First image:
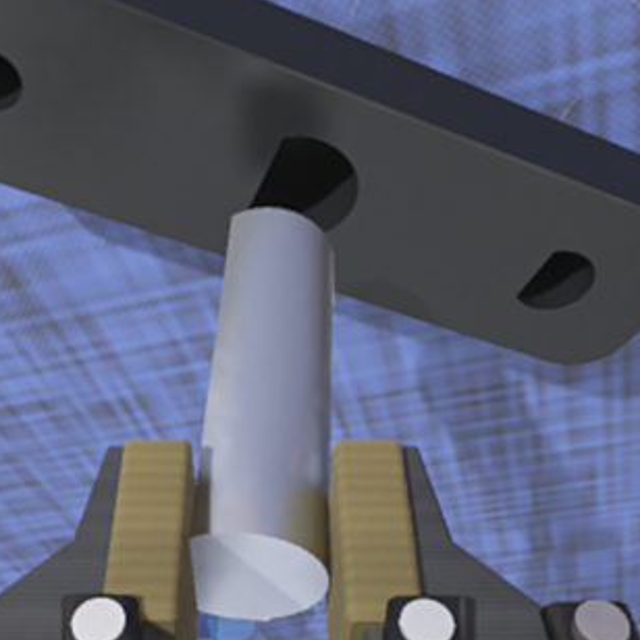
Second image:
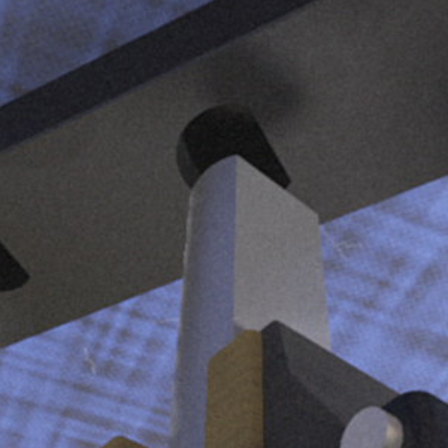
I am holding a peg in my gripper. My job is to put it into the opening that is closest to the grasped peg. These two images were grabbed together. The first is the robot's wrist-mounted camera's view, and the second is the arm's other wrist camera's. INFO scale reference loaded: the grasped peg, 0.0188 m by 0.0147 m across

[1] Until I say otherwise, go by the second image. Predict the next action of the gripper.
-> Swing the peg's rear end 2° to the far side, pivoting on its tip. Twist it 22° clockwise, as seen from its rear end. Shift the peg 2.9 mm left and 2.9 mm to the far side. Then slide it straight in.
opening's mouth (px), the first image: (296, 190)
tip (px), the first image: (269, 259)
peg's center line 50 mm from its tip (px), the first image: (243, 557)
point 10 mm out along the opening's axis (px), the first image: (297, 229)
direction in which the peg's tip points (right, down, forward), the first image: [0.07, -0.75, 0.65]
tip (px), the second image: (253, 209)
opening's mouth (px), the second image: (237, 157)
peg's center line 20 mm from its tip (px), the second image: (254, 298)
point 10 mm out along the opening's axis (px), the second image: (235, 194)
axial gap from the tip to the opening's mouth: 17.6 mm
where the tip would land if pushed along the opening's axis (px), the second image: (256, 143)
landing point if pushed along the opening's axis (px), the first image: (271, 187)
